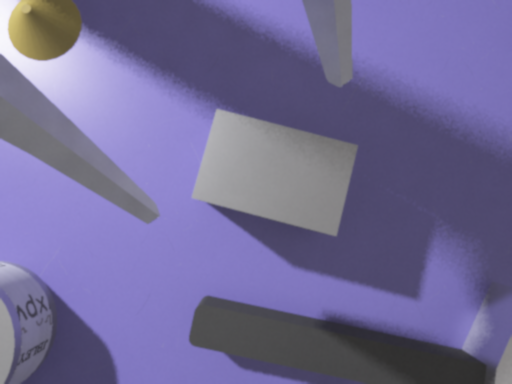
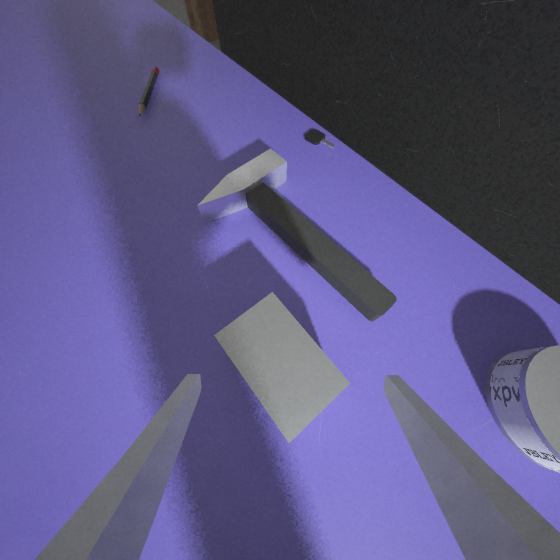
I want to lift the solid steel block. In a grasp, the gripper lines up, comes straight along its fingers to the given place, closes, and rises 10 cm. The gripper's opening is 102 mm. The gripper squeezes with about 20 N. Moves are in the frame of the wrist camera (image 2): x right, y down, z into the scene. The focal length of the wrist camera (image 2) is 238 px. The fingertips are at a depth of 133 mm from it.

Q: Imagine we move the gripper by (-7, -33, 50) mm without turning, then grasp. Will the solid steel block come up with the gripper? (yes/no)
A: no

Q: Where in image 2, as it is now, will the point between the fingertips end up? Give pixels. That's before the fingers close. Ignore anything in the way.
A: (280, 310)

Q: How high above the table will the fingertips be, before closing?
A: 38 mm

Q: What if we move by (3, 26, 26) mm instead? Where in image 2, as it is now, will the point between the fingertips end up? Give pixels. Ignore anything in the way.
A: (295, 403)

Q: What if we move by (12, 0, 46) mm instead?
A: (305, 355)

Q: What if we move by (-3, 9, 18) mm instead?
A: (285, 383)
